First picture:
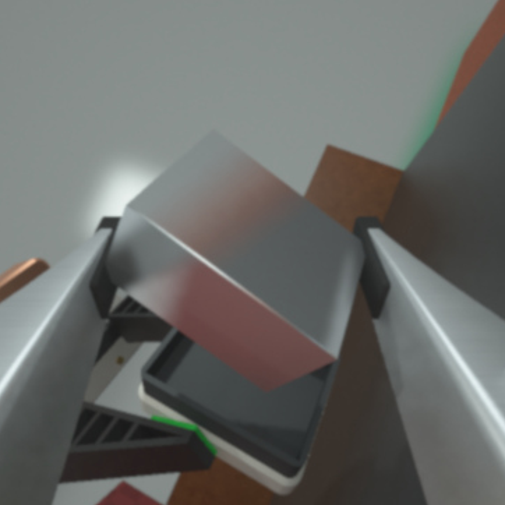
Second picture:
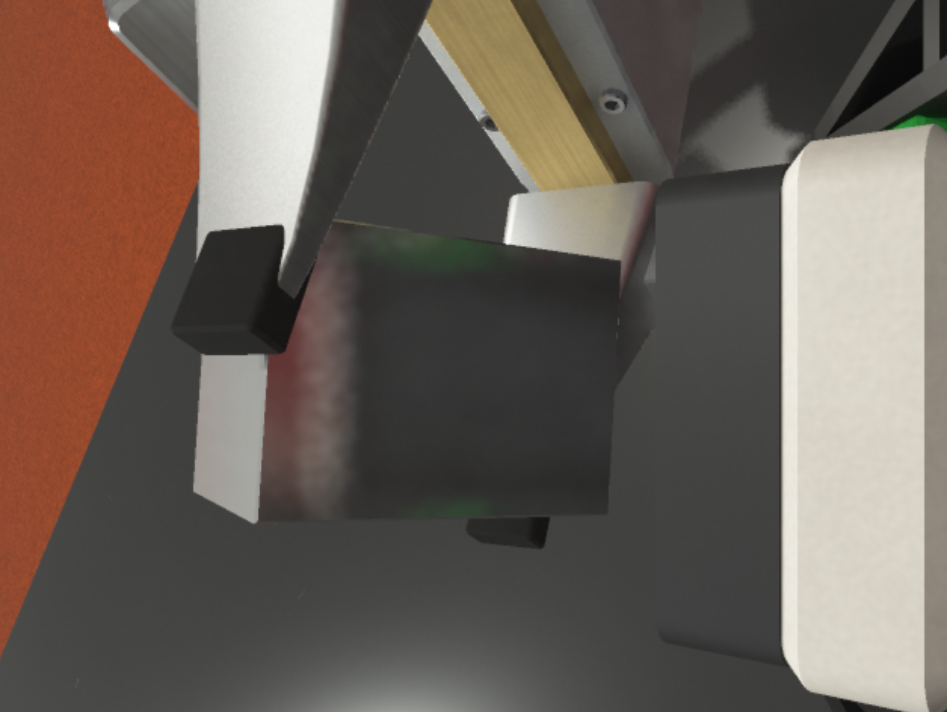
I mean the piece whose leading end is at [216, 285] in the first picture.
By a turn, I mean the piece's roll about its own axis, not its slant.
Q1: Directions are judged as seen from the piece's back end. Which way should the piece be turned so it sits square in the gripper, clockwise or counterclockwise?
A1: Counterclockwise

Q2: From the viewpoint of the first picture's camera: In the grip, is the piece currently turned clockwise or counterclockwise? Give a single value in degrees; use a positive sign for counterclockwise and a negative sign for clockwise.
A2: -27

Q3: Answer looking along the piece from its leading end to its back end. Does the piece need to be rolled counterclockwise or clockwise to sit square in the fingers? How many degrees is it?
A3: 27° clockwise

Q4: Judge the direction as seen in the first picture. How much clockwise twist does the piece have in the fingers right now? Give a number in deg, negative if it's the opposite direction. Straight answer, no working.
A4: 27

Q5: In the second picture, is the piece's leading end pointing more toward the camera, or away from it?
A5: Toward
